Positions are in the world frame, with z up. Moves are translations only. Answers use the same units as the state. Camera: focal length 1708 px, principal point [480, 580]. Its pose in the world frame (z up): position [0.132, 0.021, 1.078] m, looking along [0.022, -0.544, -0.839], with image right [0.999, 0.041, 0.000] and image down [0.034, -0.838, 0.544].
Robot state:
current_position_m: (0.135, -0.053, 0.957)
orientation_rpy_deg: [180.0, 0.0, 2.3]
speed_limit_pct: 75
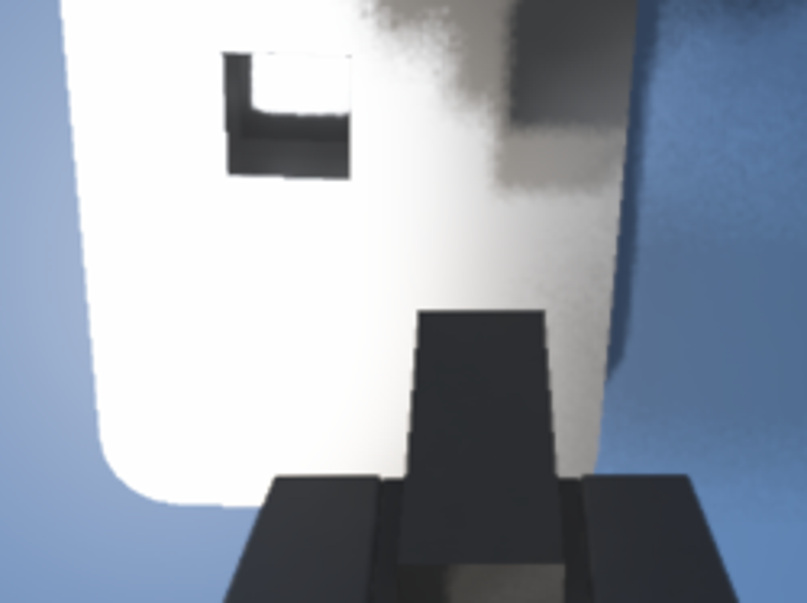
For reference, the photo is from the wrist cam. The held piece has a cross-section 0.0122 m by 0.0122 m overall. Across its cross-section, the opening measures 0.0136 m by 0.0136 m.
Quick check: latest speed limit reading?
75%
